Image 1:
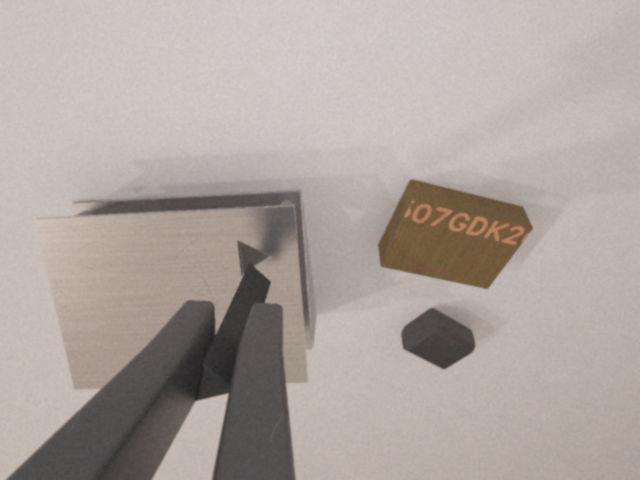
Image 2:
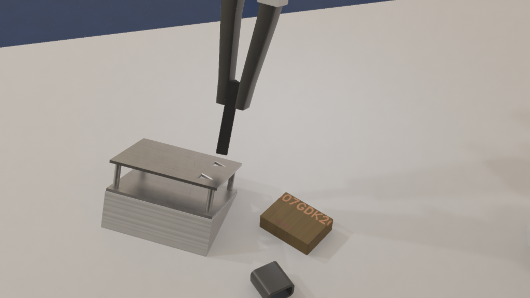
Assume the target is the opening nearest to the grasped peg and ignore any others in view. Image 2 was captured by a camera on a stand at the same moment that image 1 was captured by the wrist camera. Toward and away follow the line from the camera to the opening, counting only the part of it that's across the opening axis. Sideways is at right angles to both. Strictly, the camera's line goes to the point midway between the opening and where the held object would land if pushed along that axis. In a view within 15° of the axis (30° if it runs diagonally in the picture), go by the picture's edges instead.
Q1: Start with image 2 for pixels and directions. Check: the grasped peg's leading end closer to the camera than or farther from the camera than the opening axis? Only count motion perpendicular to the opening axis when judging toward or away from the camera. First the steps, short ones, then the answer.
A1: Image 2: tip at (221, 153), opening at (217, 164)
Image 1: tip at (255, 277), opening at (250, 257)
Let g be the gap along the axis, d the offset away from image 2's camera, and s the offset to the right in image 2
s ≈ 2.3 mm
In image 2 it looks 9.1 mm out along the axis: 0.94 g + 0.34 d = 9.1
In image 1 it looks 4.9 mm out along the axis: 0.37 g - 0.64 d - 0.68 s = 4.9
Solving: g = 11.0 mm, d = -3.7 mm
=> closer
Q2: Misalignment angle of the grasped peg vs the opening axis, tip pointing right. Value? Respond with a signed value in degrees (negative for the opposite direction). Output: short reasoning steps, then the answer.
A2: Tip at (221, 153)
50 mm back along its center line: (232, 95)
If it were straight, that would be at (231, 95)
The difference has a component of 1.1 px right
At about 1.25 px/mm, that's 1.1 / 1.25 = 0.9 mm
Its tail end leans asin(0.9 / 50) = 1° that way, so its tip points left
=> -1
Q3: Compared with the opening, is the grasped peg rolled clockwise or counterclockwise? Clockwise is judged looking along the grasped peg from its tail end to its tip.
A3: clockwise
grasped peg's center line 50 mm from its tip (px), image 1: (223, 355)
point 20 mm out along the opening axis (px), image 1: (239, 278)
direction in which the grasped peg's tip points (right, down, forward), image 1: [0.02, -0.29, 0.96]
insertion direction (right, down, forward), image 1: [0.04, -0.29, 0.95]
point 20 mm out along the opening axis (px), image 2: (220, 141)
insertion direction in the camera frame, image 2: [-0.17, 0.93, 0.31]
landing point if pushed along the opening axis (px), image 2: (219, 166)
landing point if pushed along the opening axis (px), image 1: (260, 265)
